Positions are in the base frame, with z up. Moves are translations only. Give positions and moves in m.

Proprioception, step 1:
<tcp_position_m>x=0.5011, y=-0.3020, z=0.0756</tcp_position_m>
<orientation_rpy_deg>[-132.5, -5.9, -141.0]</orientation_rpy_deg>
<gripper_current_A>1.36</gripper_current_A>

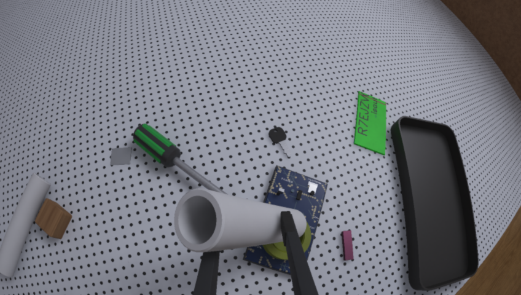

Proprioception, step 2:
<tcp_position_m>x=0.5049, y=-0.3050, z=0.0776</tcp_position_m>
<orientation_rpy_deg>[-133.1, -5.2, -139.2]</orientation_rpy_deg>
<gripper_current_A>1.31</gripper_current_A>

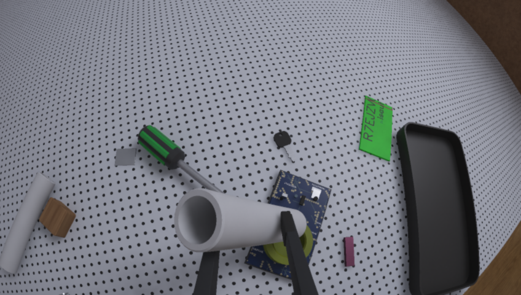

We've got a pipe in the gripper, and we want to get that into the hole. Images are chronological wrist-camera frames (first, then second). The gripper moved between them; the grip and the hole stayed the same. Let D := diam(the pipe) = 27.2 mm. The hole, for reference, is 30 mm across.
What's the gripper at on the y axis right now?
-0.3050
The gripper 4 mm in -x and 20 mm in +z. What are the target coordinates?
x=0.5009, y=-0.3050, z=0.0976
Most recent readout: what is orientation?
[-133.1, -5.2, -139.2]
